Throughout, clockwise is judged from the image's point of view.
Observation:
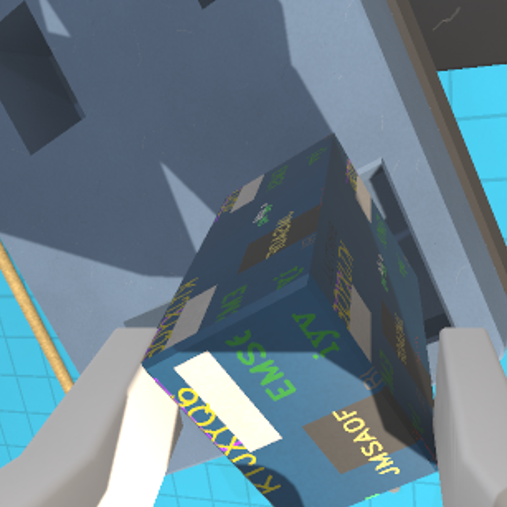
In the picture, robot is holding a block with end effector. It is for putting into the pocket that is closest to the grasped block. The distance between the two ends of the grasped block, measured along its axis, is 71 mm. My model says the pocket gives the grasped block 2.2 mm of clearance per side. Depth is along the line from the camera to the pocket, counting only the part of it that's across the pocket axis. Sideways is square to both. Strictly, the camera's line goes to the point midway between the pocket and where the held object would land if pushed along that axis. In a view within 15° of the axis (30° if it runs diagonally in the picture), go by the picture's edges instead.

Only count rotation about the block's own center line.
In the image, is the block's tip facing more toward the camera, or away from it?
away

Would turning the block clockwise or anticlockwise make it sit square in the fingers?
clockwise
